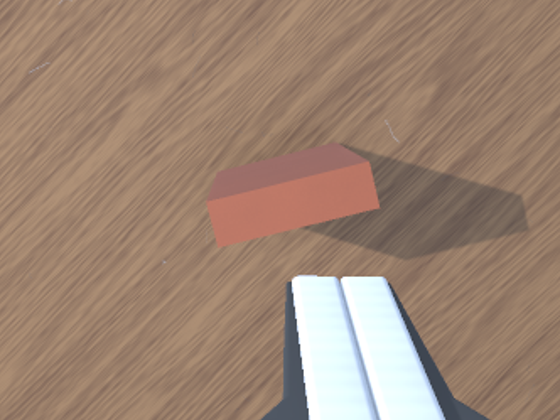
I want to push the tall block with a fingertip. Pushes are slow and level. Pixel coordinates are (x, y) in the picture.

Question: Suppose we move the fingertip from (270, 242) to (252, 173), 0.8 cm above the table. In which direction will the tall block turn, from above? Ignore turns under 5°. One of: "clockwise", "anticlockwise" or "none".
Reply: clockwise
